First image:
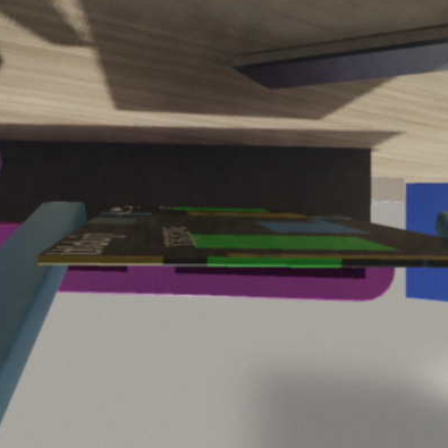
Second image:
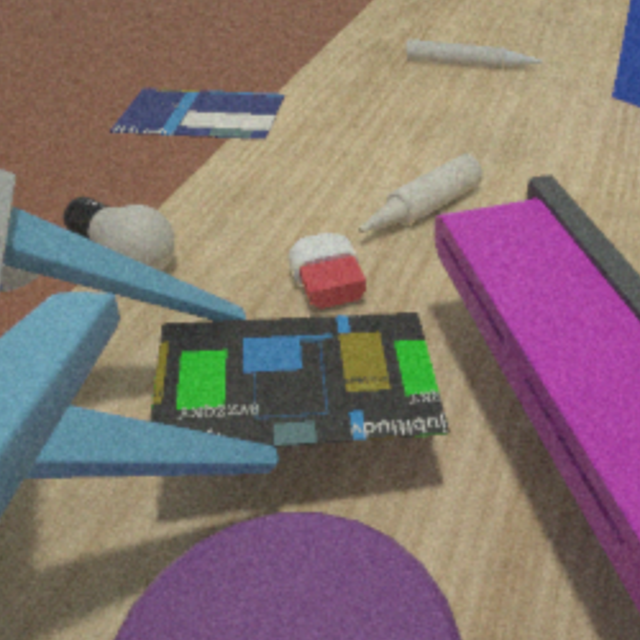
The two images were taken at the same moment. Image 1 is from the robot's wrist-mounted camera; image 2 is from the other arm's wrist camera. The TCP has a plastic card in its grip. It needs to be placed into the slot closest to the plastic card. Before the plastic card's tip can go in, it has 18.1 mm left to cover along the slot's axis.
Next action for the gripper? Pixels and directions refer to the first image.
Swing the plastic card's back end 8 deg left and 4 deg up in the image, pivoting on its tip. Shift the plastic card 15.8 mm right and 17.7 mm down in the image. Then slide it straight in.

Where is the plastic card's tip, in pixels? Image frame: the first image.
[214, 209]

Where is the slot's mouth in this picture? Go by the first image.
[269, 270]

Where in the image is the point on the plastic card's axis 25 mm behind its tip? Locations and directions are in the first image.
[228, 217]

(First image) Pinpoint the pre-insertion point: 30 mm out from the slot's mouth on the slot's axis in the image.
[279, 283]

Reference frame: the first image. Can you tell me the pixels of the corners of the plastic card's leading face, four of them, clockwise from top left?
[116, 206], [308, 210], [308, 213], [116, 209]

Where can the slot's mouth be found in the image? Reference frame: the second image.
[470, 285]

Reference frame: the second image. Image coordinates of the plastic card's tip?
[432, 368]

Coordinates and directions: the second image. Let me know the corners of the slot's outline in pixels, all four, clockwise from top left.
[441, 233], [504, 338], [503, 346], [441, 240]

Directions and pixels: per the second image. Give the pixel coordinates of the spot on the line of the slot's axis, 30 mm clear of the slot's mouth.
[382, 302]

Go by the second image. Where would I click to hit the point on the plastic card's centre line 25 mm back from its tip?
[355, 372]

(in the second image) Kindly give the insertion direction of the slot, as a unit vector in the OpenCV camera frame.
[0.95, -0.17, 0.25]

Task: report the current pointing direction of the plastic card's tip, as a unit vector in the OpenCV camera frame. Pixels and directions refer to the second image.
[0.98, -0.03, 0.18]

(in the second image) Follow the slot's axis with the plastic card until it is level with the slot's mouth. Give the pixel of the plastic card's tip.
[484, 356]

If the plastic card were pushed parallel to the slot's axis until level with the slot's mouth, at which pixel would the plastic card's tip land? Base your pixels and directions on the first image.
[216, 210]

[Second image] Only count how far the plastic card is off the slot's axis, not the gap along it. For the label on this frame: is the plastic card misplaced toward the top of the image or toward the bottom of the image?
Bottom

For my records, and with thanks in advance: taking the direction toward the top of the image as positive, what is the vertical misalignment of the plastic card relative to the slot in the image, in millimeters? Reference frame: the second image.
-23.7 mm
